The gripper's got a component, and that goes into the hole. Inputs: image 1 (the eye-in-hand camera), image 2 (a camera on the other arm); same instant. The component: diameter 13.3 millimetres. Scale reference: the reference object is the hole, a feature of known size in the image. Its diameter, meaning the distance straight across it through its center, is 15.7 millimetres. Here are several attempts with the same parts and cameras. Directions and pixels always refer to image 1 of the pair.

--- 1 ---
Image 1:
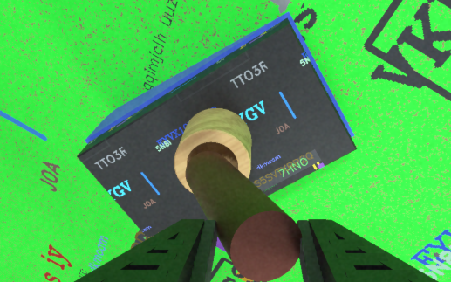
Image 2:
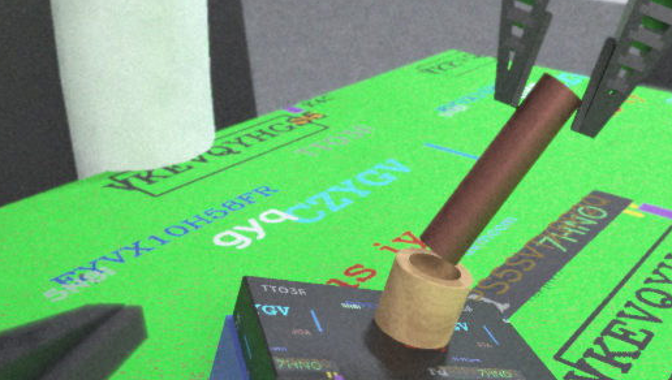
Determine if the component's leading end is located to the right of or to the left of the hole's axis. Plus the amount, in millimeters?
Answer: 0.8 mm left
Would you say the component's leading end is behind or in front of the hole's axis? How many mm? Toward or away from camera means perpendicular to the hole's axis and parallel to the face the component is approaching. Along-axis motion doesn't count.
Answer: 0.3 mm behind
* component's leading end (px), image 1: x=208, y=173
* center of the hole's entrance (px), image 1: x=212, y=166

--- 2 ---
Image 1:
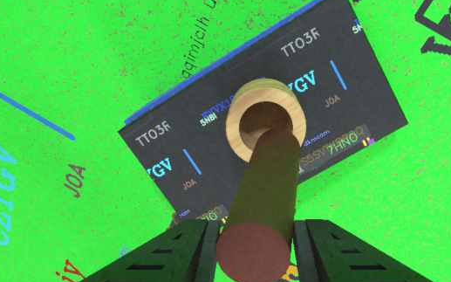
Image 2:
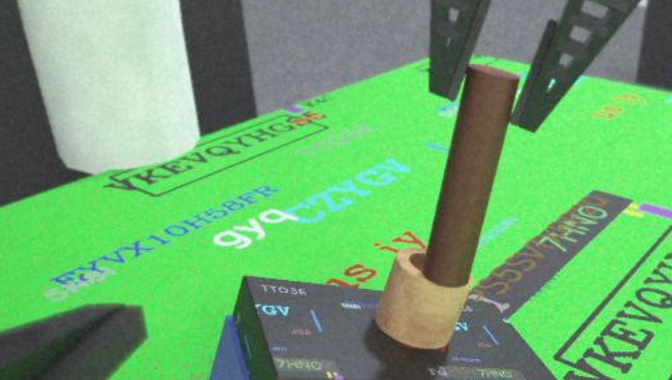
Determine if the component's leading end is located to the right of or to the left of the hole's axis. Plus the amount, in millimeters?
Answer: 3.5 mm right
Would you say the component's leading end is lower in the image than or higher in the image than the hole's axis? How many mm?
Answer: 6.3 mm lower
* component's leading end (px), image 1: x=277, y=150
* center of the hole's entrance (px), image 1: x=265, y=128

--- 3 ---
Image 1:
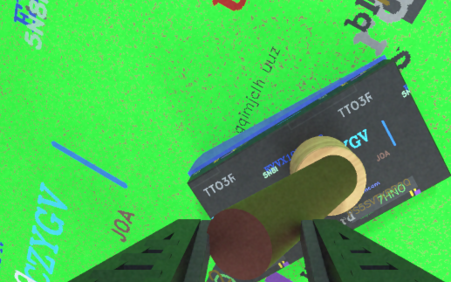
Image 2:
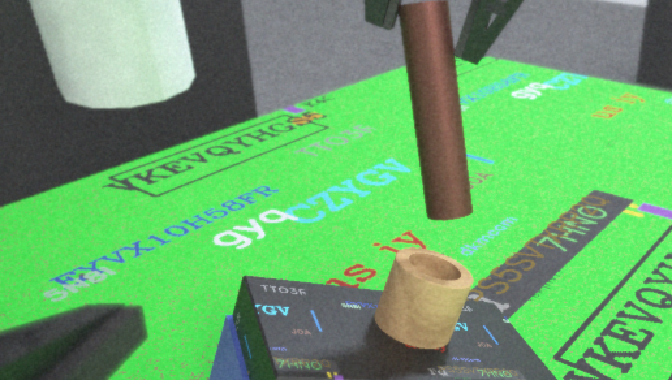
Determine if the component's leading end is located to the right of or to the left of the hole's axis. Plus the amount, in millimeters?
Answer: 1.4 mm left
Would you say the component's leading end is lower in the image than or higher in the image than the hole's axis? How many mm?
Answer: 5.2 mm higher
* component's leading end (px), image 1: x=334, y=177
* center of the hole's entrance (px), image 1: x=330, y=181

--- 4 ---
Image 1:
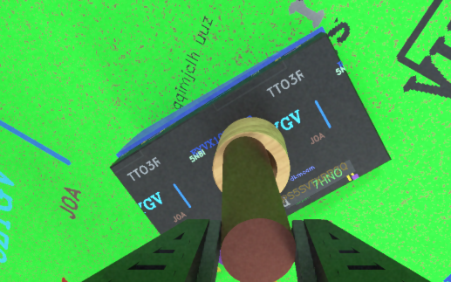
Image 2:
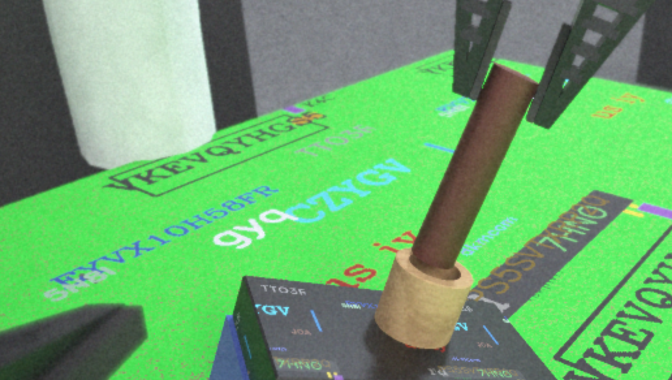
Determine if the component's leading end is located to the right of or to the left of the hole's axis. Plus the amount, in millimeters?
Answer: 1.9 mm left
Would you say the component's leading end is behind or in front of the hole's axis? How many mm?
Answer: 3.8 mm in front
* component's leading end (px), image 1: x=245, y=158
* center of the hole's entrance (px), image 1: x=251, y=169
